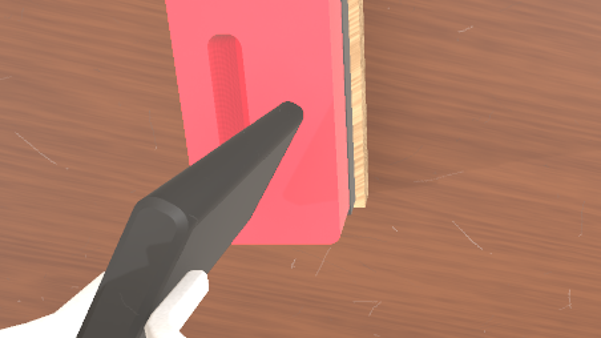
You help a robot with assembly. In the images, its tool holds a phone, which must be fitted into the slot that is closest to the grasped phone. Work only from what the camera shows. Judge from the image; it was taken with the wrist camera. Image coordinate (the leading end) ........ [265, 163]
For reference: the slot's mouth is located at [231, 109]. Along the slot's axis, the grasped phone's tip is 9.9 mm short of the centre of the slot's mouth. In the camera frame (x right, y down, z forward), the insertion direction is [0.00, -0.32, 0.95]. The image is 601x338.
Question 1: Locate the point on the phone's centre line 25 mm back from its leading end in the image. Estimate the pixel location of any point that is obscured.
[244, 185]

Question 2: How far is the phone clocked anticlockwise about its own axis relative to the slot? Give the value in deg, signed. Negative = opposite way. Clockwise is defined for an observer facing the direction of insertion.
-31

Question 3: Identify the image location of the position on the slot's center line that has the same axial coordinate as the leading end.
[222, 114]

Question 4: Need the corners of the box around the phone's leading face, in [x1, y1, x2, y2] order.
[232, 105, 299, 218]

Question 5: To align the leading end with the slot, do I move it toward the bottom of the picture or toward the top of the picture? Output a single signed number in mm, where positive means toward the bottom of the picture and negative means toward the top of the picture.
-18.6

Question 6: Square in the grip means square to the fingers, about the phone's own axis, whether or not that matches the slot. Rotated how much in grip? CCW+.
-31°

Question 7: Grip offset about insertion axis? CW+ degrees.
+31°

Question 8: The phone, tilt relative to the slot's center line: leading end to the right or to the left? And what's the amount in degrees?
0°

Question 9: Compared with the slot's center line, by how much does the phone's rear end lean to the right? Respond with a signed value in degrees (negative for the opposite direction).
0

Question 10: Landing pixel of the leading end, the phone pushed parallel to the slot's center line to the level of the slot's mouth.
[272, 156]

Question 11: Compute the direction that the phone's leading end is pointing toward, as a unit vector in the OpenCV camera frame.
[0.00, -0.32, 0.95]

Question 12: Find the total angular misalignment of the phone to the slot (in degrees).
0

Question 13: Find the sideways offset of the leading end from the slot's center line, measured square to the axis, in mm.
23.1
